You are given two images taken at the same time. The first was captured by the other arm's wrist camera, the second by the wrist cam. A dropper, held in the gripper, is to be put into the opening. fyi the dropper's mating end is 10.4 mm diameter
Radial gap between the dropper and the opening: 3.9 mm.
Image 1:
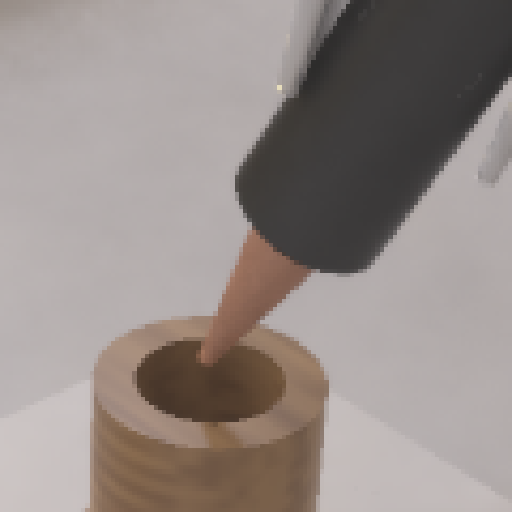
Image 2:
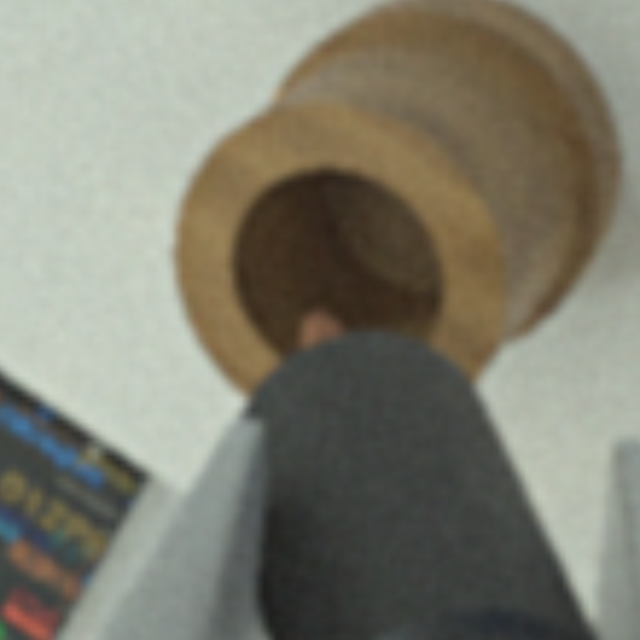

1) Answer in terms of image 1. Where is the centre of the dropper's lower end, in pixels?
(205, 359)
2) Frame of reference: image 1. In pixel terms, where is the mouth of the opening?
(210, 379)
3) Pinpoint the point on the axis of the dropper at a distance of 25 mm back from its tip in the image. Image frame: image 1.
(308, 212)
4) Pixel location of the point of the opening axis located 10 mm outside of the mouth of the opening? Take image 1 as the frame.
(214, 308)
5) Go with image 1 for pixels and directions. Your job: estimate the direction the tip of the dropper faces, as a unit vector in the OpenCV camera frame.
[-0.46, 0.69, 0.55]
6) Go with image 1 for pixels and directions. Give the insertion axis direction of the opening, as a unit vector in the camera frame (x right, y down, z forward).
[-0.05, 0.87, 0.49]
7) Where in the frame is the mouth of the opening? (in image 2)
(336, 277)
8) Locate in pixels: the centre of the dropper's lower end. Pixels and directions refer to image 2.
(318, 324)
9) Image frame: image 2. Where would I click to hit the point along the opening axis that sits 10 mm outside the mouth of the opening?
(294, 319)
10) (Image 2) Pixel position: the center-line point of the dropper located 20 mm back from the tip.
(353, 428)
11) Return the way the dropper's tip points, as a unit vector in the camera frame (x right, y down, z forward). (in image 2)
[-0.17, -0.47, 0.87]
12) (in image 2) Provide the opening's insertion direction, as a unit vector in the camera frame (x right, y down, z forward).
[0.28, -0.44, 0.85]
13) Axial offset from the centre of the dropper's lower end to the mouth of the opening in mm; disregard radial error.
4.4 mm
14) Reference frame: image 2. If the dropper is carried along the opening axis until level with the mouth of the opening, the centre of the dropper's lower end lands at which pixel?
(336, 306)
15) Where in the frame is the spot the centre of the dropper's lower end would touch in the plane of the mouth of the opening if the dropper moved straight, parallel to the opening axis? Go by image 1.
(204, 390)
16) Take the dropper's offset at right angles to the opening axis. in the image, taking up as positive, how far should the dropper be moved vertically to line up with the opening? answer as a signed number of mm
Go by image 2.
+2.4 mm
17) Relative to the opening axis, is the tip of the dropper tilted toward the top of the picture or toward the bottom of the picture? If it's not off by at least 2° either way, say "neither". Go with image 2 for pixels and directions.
neither
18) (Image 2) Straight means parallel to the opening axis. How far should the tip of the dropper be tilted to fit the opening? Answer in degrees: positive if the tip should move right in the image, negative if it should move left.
+26.1°
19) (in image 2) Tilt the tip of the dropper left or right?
Right
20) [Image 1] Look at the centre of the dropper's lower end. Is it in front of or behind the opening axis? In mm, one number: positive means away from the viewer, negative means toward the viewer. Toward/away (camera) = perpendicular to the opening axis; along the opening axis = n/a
-2.3
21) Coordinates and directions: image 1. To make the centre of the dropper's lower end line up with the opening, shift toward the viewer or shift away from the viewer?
away
